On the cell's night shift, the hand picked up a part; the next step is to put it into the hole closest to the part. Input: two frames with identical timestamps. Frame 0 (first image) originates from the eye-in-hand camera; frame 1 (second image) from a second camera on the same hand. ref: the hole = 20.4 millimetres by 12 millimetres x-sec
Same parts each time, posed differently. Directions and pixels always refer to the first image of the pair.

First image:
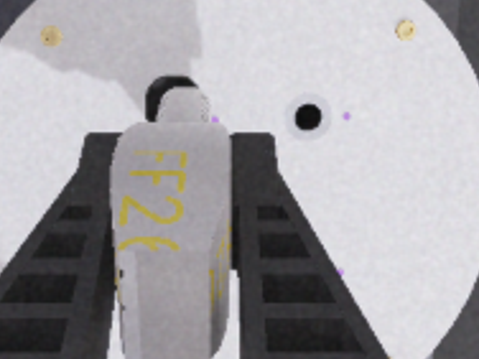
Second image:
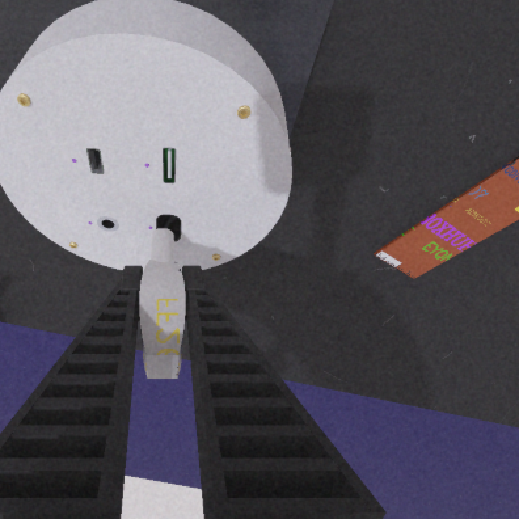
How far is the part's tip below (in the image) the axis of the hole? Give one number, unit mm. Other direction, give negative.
0.0
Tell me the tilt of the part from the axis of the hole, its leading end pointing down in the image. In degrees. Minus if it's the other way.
-9
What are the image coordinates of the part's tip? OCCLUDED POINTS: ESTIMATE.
(186, 128)
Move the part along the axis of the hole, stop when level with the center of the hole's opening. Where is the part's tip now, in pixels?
(183, 120)
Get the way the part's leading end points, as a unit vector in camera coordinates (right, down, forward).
[0.00, -0.41, 0.91]

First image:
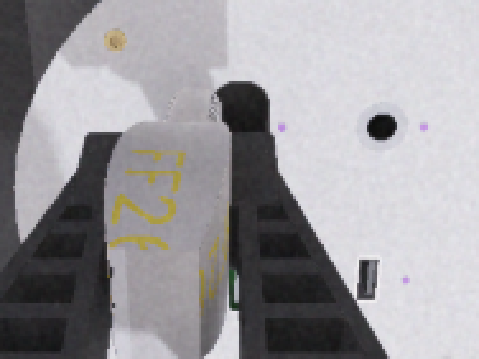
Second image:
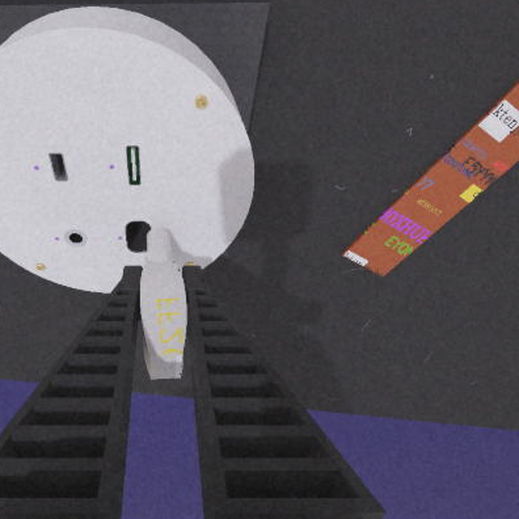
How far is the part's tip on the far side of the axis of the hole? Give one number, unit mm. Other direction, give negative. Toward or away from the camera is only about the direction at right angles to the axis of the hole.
-0.6
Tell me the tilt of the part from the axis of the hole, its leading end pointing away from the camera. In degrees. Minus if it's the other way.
0
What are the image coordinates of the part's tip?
(196, 128)
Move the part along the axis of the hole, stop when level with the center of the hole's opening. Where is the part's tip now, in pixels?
(196, 124)
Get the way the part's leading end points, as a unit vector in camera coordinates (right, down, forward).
[0.05, -0.40, 0.91]

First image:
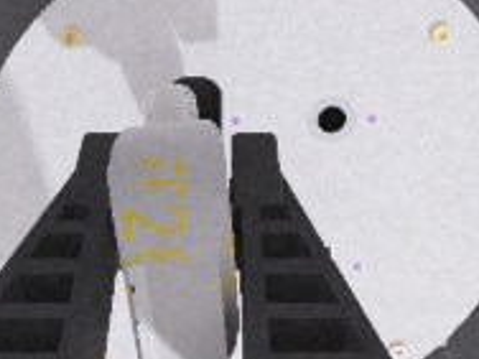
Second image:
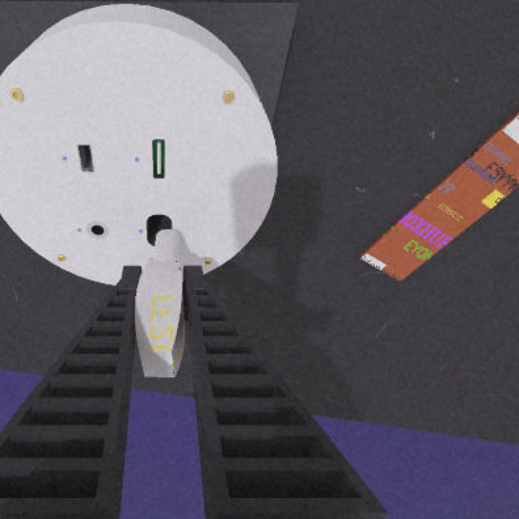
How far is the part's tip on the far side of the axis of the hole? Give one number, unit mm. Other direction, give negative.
-1.7
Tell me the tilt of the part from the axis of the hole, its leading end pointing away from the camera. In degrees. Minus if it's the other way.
-1
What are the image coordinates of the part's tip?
(173, 125)
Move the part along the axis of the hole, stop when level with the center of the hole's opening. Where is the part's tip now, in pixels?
(173, 113)
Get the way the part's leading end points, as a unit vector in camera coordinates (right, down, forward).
[-0.07, -0.44, 0.90]

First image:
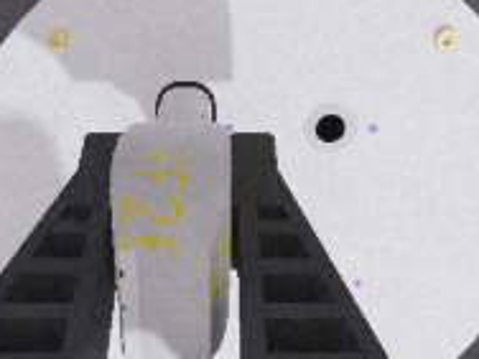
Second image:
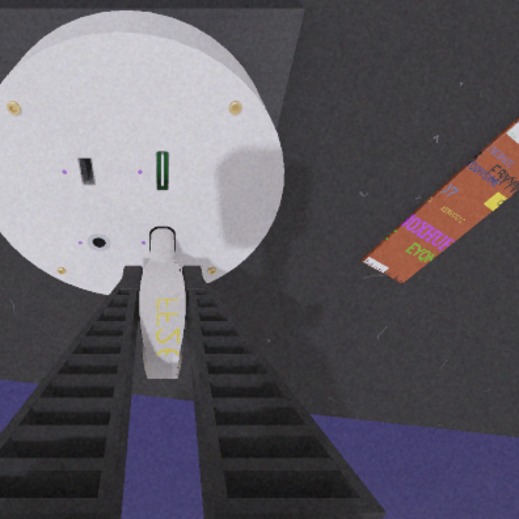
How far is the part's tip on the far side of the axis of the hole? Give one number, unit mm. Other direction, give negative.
0.0
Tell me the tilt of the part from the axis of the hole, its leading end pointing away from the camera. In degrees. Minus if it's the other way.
0
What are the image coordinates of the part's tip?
(186, 128)
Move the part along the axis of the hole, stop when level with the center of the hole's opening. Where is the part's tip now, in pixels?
(186, 128)
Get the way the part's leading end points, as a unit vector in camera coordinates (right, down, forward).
[0.00, -0.41, 0.91]

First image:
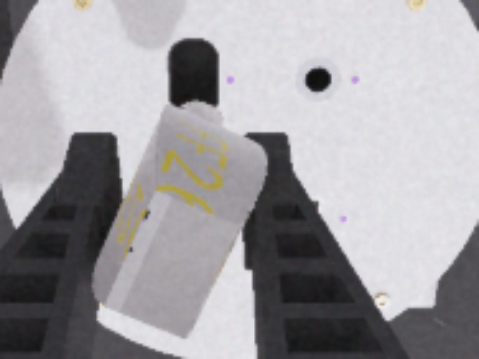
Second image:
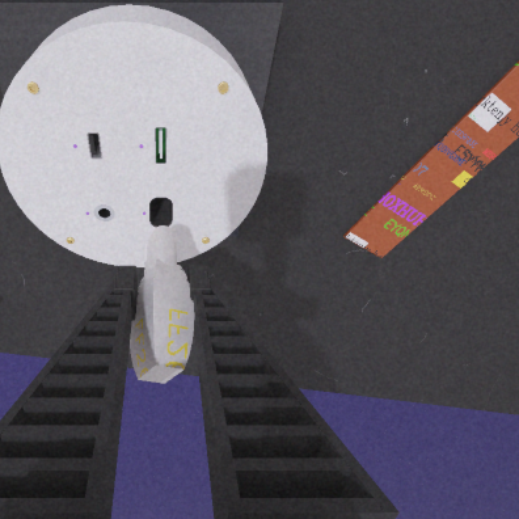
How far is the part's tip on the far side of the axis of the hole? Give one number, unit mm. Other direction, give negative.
6.2
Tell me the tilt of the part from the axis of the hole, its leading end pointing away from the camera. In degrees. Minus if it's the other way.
8
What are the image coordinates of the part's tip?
(191, 143)
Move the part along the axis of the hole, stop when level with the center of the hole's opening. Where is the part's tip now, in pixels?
(194, 103)
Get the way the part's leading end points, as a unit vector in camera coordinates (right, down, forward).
[0.00, -0.28, 0.96]
